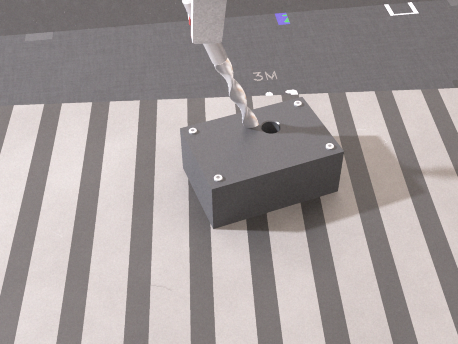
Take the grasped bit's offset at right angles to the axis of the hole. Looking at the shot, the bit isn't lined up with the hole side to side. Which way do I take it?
Right
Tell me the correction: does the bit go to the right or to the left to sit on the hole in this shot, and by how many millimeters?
To the right, 10.3 millimeters
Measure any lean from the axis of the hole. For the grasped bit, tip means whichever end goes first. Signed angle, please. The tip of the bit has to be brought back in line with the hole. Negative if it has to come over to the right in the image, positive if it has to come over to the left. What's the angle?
20°
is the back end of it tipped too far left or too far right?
left
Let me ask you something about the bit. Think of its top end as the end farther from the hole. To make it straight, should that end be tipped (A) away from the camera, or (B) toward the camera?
A
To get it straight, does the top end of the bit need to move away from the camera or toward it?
Away
